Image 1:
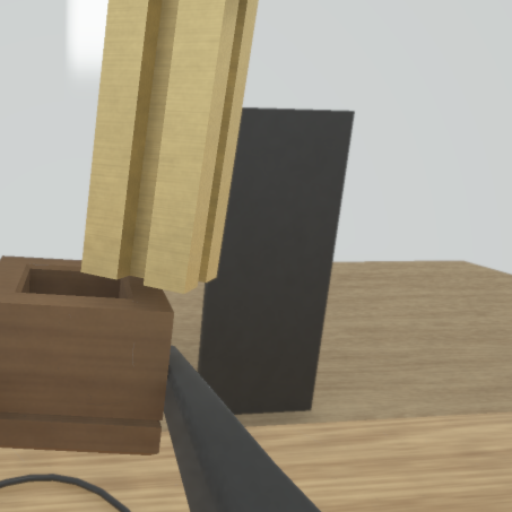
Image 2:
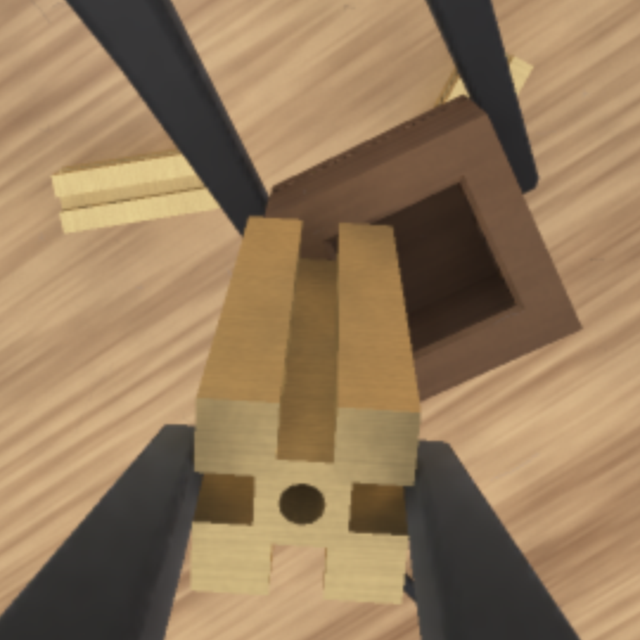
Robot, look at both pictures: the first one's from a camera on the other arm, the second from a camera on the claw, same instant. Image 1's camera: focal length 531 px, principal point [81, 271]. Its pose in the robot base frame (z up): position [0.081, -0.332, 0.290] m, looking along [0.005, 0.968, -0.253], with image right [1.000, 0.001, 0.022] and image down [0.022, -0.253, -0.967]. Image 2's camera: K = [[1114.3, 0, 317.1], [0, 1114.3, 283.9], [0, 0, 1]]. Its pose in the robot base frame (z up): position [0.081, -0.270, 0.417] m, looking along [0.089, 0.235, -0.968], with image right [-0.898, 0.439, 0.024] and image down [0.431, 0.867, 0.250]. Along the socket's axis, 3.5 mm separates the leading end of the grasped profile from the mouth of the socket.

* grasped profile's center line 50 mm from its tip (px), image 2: [305, 454]

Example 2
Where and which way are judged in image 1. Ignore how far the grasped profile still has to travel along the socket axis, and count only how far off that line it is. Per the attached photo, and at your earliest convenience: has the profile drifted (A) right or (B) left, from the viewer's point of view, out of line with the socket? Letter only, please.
A

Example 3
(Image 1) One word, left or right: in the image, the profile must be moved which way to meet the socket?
left

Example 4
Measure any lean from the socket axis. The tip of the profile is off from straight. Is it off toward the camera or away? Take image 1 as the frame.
toward

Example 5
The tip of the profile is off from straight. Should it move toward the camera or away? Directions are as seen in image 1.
away
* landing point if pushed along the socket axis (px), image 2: [316, 282]
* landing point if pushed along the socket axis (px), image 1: [149, 292]
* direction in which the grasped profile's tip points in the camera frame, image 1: [-0.10, 0.97, 0.20]
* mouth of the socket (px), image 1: [75, 279]

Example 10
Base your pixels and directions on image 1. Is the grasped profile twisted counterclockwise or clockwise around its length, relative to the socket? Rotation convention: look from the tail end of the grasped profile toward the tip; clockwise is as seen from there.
clockwise
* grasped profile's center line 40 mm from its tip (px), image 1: [179, 55]
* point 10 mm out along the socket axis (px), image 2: [431, 294]

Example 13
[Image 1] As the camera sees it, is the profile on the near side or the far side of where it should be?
the near side

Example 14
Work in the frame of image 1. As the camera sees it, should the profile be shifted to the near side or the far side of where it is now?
the far side
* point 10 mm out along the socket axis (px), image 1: [78, 231]
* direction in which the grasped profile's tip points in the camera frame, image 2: [0.02, -0.33, 0.95]
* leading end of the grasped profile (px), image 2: [316, 288]
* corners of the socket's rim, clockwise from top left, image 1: [30, 264], [121, 270], [129, 297], [19, 291]
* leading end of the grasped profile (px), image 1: [151, 274]
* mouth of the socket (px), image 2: [424, 275]
